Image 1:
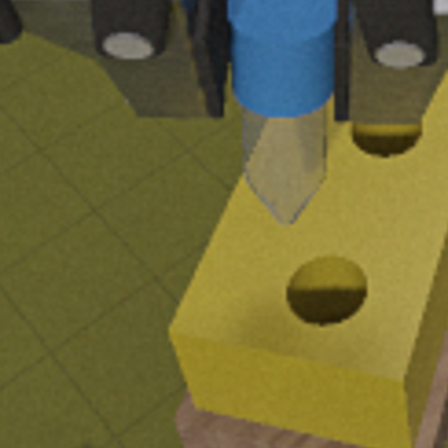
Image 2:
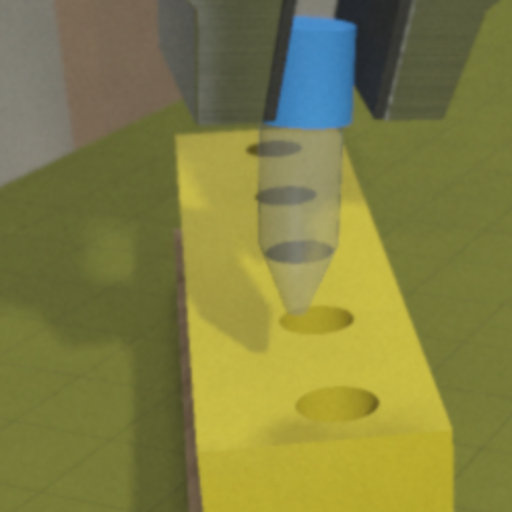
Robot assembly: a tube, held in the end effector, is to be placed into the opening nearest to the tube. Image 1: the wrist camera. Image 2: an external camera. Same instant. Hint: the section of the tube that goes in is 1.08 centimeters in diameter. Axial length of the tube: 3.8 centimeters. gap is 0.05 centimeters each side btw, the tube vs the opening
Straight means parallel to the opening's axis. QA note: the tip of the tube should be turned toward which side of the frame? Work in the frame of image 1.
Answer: Right
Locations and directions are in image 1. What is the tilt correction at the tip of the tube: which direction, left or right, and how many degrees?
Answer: Right, 6.9°
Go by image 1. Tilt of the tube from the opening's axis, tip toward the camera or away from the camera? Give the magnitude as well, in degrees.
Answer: Toward, 1.2°
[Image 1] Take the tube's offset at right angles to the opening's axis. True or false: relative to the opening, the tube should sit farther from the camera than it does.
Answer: False
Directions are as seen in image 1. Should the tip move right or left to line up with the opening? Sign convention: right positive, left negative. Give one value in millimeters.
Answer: 4
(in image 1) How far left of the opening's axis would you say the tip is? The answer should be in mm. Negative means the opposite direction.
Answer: 4
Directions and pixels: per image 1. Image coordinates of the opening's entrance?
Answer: [327, 289]
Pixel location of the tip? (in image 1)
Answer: [286, 218]
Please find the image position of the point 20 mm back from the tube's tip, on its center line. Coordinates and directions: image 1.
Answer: [284, 114]
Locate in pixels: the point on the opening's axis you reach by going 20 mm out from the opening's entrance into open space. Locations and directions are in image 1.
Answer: [311, 202]
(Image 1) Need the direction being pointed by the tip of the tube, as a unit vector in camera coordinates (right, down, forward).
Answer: [-0.06, 0.78, 0.62]
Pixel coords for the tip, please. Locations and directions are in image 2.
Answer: [296, 312]
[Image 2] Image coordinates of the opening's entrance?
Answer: [337, 404]
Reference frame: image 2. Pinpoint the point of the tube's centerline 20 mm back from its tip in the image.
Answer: [300, 163]
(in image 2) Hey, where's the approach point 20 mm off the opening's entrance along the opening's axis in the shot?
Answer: [330, 267]
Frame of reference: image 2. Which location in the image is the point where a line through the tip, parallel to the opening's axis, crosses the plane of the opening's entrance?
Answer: [302, 403]
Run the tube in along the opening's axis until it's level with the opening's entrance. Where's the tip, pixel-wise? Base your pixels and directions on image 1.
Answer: [298, 276]
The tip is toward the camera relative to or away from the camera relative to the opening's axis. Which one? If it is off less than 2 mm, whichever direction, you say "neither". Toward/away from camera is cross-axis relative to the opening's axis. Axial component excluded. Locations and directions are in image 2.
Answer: neither
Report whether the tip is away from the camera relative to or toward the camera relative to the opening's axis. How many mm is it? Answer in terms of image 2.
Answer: Away, 1 mm
